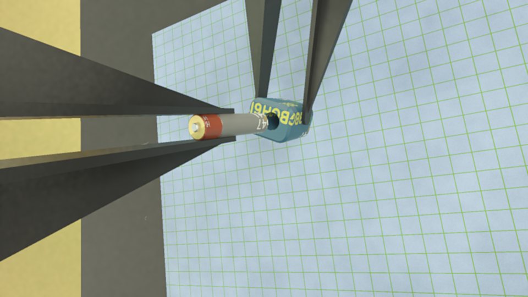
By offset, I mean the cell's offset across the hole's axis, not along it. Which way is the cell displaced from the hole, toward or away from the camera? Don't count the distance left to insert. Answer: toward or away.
toward

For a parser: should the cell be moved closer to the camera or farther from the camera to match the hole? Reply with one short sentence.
It should be moved farther from the camera.

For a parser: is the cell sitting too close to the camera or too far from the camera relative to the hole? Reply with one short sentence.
It is too close to the camera.

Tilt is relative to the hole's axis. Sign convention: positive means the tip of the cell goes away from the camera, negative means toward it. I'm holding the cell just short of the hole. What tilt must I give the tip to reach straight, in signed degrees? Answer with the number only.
5

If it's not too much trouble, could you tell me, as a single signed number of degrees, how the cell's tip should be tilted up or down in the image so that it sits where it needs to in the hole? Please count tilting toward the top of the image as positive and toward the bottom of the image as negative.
+2°

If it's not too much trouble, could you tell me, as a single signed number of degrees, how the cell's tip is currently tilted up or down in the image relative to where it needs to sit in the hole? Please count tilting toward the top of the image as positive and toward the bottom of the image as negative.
-2°
